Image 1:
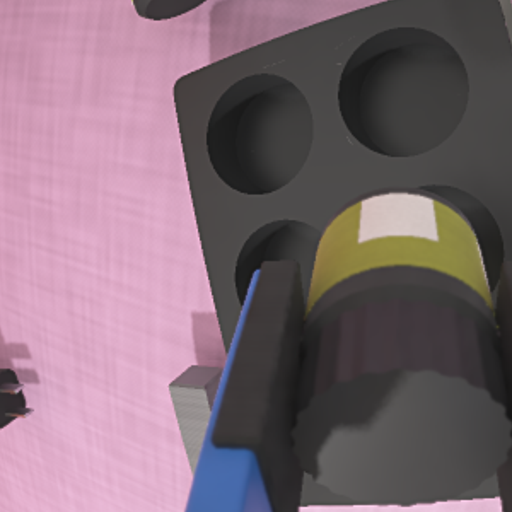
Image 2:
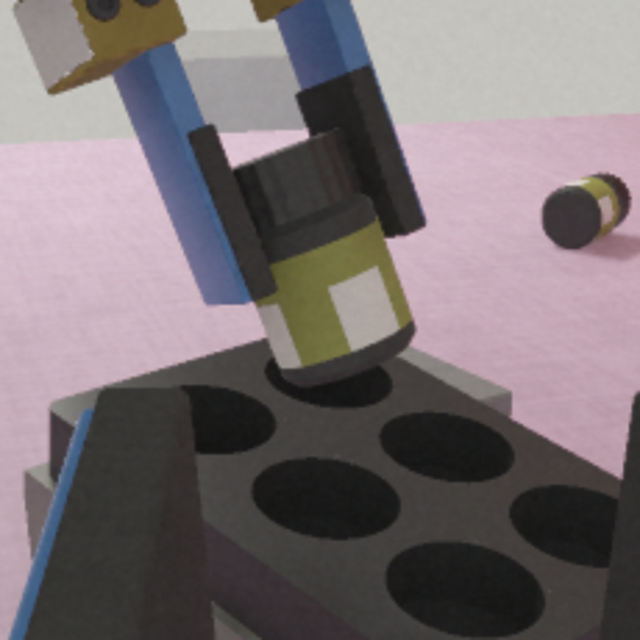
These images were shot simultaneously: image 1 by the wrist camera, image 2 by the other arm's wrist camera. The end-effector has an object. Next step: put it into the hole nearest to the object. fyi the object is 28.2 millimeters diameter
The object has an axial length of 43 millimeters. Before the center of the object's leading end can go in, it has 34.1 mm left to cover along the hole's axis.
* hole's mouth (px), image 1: (435, 253)
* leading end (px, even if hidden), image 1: (398, 253)
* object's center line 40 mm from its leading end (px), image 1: (402, 428)
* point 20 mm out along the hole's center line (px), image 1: (415, 262)
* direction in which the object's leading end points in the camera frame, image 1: [0.00, -0.62, 0.78]
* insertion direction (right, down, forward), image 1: [0.29, -0.19, 0.94]
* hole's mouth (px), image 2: (326, 496)
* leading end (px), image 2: (353, 362)
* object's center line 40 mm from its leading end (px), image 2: (280, 168)
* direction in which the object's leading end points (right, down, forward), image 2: [0.34, 0.89, 0.30]
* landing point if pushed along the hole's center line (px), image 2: (332, 504)
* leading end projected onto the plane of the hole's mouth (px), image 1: (437, 240)

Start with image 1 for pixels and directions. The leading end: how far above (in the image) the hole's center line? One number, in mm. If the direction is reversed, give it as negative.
3

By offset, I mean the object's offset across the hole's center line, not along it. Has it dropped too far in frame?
No

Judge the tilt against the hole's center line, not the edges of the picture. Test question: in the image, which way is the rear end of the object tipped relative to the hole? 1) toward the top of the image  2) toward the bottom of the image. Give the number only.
2

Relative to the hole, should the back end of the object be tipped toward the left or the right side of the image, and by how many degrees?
Toward the left side, 15 degrees

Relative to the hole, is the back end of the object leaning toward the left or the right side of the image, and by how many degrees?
Toward the right side, 15 degrees
